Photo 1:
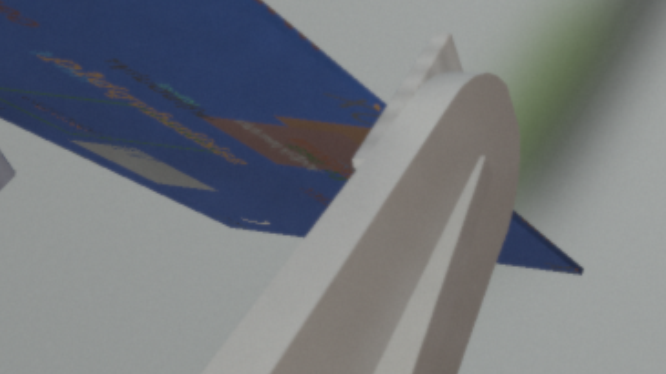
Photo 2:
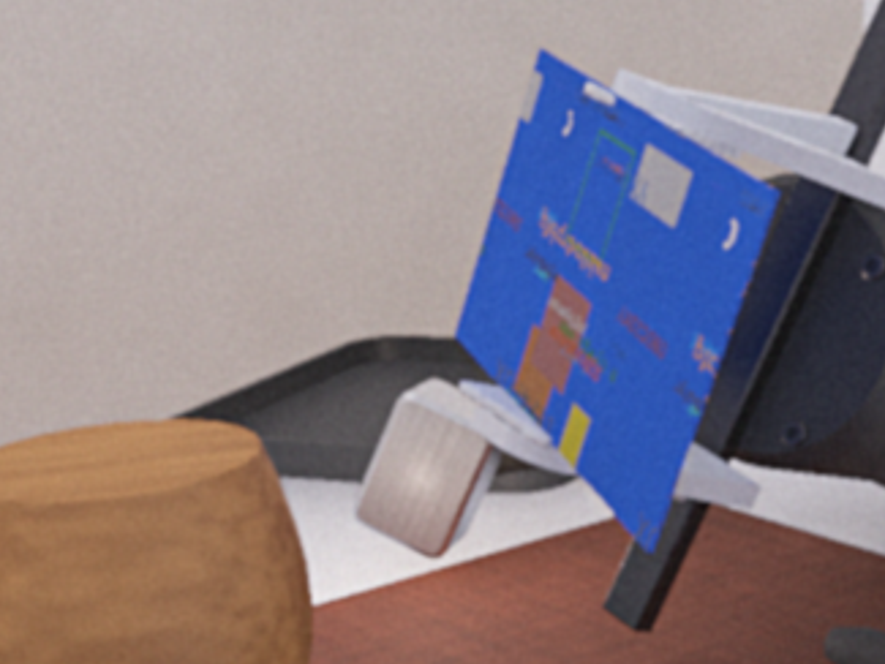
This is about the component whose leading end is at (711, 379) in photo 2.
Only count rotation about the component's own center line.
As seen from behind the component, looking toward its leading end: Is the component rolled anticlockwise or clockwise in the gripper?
clockwise
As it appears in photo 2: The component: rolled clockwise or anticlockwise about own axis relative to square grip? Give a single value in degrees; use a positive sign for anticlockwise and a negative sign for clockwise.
+7
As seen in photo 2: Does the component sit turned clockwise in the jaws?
no
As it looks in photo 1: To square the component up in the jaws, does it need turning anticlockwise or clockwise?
anticlockwise
